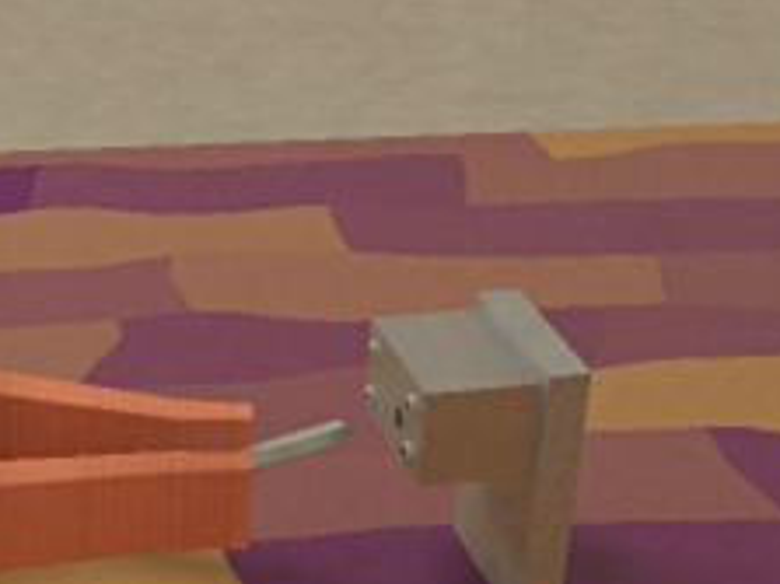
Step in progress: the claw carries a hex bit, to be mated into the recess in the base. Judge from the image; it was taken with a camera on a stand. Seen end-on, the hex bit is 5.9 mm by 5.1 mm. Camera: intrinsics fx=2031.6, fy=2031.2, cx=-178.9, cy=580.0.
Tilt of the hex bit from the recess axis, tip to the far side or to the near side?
far side
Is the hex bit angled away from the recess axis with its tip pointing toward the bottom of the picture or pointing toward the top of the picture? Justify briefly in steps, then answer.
Tip at (342, 433)
20 mm back along its center line: (266, 456)
If it were straight, that would be at (253, 441)
The difference has a component of 15.5 px toward the bottom of the picture
At about 4.53 px/mm, that's 15.5 / 4.53 = 3.4 mm
Its rear end leans asin(3.4 / 20) = 10° that way, so its tip points toward the top of the picture
=> up
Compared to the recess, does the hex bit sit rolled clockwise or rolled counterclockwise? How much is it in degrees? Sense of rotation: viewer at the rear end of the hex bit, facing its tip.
Can't tell exactly from this view: somewhere between 16 degrees clockwise and 45 degrees counterclockwise. I'd look again from closer, or from another side.
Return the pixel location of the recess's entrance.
(399, 418)
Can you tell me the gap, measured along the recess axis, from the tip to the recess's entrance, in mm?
5.0 mm
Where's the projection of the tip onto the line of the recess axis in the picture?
(375, 420)
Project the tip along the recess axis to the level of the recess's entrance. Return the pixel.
(365, 430)
